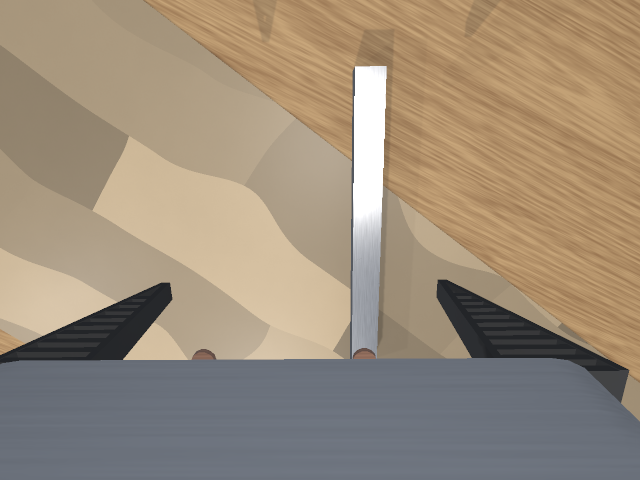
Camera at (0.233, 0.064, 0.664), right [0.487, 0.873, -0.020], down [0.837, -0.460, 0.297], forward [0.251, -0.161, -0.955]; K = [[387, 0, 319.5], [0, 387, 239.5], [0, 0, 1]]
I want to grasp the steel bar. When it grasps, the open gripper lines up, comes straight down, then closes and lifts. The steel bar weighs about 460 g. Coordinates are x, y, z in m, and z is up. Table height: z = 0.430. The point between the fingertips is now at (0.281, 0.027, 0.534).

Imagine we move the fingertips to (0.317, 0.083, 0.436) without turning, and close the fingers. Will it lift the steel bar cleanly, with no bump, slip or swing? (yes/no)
yes
